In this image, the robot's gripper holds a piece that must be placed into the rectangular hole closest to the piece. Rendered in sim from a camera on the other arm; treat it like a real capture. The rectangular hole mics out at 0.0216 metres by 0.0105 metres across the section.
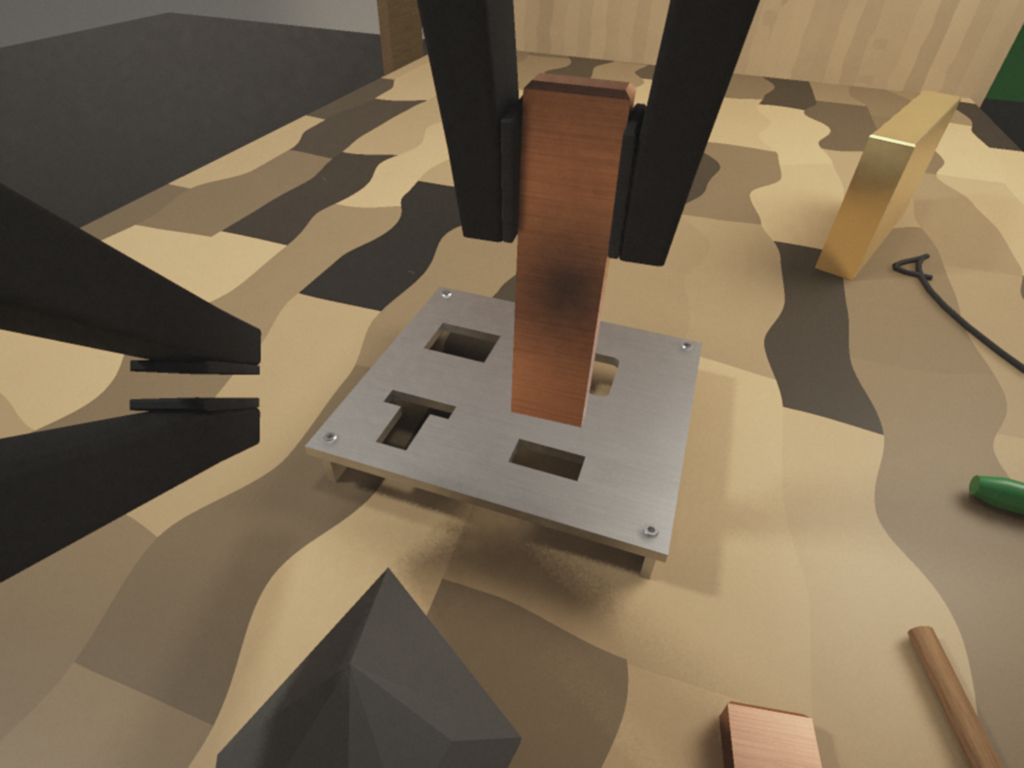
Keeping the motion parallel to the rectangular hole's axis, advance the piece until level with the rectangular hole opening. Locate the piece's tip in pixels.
(542, 475)

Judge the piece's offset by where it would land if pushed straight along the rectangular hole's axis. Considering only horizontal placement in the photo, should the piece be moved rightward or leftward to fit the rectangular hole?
It should be moved rightward.

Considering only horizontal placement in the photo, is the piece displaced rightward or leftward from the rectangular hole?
It's displaced leftward.

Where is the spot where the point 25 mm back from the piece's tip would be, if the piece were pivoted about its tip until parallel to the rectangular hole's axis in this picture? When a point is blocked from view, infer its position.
(556, 337)

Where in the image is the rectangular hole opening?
(547, 459)

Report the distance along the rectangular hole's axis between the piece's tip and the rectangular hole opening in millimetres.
25.7 mm

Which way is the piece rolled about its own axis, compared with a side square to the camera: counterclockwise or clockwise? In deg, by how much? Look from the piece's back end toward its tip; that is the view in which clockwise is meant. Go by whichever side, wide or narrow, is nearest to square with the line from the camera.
10° clockwise

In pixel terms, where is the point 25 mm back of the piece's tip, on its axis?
(556, 337)

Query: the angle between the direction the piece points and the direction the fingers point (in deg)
4

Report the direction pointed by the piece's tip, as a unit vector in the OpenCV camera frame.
[-0.03, 0.76, 0.65]

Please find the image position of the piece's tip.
(548, 413)

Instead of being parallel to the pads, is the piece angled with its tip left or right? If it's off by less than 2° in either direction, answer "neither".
neither

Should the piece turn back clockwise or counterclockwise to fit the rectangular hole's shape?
clockwise

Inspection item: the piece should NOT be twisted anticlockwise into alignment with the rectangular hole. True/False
True

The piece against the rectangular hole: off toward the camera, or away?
toward the camera

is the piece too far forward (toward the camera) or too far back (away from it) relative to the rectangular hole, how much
too far forward, 6.8 mm
